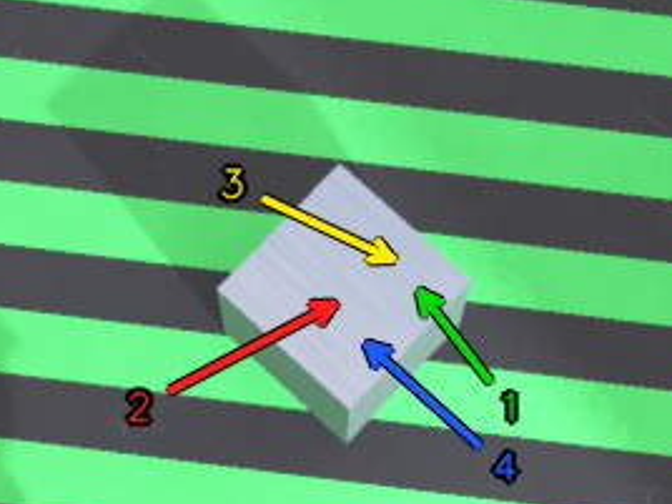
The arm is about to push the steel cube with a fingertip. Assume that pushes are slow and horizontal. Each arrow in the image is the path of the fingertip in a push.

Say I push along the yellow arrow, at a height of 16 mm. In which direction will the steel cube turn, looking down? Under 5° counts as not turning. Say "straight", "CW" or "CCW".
CW
